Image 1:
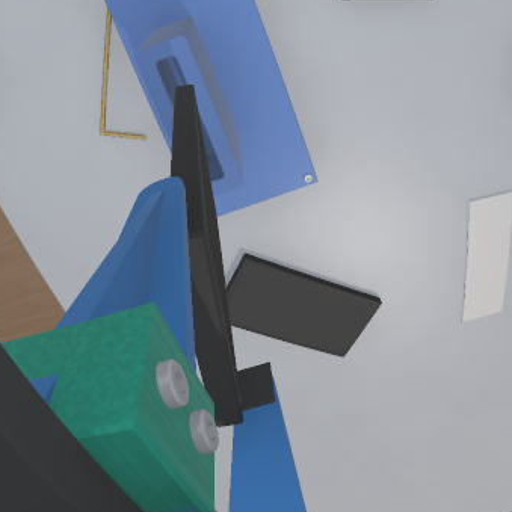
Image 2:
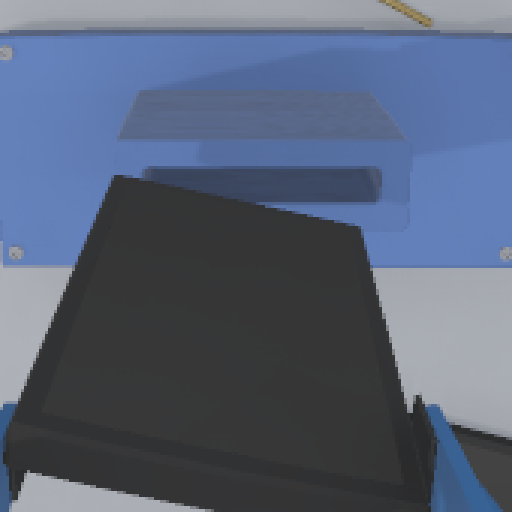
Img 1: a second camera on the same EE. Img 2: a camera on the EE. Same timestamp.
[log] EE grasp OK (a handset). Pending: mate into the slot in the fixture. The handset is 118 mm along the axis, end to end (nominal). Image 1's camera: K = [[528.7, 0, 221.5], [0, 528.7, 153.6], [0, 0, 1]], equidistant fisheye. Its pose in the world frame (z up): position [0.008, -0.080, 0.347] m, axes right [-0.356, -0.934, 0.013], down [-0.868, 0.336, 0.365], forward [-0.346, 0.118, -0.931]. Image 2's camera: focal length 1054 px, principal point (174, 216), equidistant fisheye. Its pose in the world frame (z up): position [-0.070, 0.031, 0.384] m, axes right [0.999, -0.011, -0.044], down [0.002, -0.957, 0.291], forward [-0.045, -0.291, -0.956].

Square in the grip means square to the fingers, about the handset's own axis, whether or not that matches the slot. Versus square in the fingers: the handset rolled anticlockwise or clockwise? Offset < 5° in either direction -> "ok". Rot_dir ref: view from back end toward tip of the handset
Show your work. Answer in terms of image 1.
Across its tip, its midline runs from (189, 155) to (203, 153)
Square in the fingers, that would run from (189, 156) to (203, 151)
So it's rolled about 12° clockwise
Answer: clockwise
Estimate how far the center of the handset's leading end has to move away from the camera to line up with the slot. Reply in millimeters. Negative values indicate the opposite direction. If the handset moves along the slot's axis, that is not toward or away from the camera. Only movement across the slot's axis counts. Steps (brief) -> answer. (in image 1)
Image 1: tip at (196, 154), slot at (191, 122)
Image 2: tip at (235, 213), slot at (262, 185)
Let g be the gap along the axis, d the offset away from image 1's camera, and s the offset to the right in image 1
s ≈ 4.1 mm
In image 1 it looks 13.3 mm out along the axis: 0.31 g + 0.95 d - 0.03 s = 13.3
In image 2 it looks 5.9 mm out along the axis: 0.27 g - 0.57 d + 0.78 s = 5.9
Solving: g = 23.6 mm, d = 6.4 mm
Answer: -6.4
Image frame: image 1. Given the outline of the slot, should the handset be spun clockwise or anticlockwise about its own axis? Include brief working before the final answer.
Across its tip, its midline runs from (189, 155) to (203, 153)
Matched to the slot, that would run from (189, 156) to (203, 151)
So it's rolled about 12° clockwise
Answer: anticlockwise
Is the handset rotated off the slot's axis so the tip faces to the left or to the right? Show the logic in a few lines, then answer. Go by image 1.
Tip at (196, 154)
50 mm back along its center line: (200, 209)
If it were straight, that would be at (192, 208)
The difference has a component of 8.5 px to the right
At about 2.94 px/mm, that's 8.5 / 2.94 = 2.9 mm
Its back end leans asin(2.9 / 50) = 3° that way, so its tip points to the left
Answer: left
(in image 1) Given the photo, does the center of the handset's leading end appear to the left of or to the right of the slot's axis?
right
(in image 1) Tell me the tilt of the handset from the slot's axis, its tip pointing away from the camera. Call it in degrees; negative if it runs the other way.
0
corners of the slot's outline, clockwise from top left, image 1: (154, 63), (174, 55), (225, 177), (206, 183)
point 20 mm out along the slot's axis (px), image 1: (189, 136)
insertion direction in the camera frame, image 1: [-0.01, -0.37, 0.93]
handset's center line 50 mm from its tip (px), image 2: (230, 297)
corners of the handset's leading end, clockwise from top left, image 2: (117, 176), (358, 228), (351, 250), (112, 199)
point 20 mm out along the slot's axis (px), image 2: (265, 206)
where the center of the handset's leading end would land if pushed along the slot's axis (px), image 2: (234, 187)
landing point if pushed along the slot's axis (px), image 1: (198, 135)
